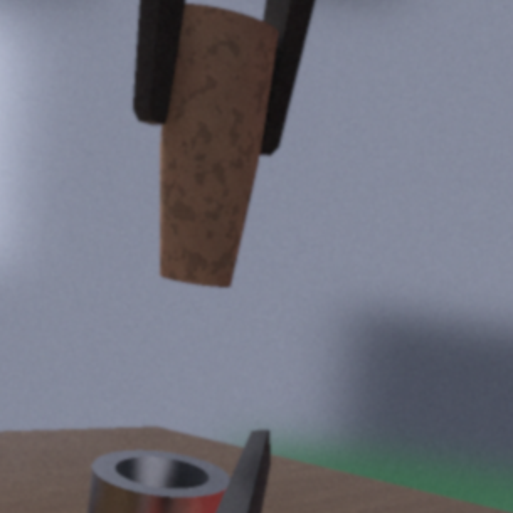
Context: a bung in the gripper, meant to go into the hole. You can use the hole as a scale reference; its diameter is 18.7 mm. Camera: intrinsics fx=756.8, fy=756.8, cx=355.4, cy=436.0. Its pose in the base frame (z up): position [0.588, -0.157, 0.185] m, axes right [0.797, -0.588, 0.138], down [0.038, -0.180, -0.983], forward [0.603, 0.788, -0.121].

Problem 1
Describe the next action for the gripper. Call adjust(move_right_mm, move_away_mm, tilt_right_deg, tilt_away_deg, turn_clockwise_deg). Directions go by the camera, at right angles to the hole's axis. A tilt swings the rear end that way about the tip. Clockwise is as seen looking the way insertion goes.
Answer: adjust(-1.0, -0.7, 2, 1, 0)
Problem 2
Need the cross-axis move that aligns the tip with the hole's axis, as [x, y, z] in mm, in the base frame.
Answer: [-1.2, -0.3, -0.1]
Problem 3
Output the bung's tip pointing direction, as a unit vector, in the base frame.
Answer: [0.06, 0.14, -0.99]
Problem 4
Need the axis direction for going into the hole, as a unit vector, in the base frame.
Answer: [0.03, 0.13, -0.99]
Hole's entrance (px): [163, 472]
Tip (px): [195, 280]
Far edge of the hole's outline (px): [165, 458]
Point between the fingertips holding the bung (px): [206, 139]
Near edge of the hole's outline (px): [160, 487]
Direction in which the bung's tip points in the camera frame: [-0.17, 0.95, 0.27]
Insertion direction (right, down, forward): [-0.19, 0.95, 0.24]
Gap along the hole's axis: 38.9 mm
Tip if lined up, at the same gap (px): [190, 280]
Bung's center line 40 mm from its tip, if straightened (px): [227, 56]
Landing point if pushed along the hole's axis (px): [168, 471]
